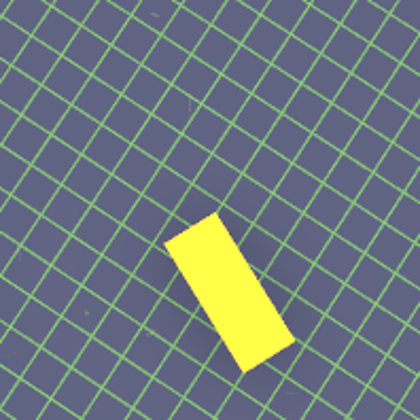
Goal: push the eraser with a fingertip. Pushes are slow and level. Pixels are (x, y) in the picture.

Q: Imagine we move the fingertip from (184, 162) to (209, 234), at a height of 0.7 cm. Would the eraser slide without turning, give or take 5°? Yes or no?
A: Yes
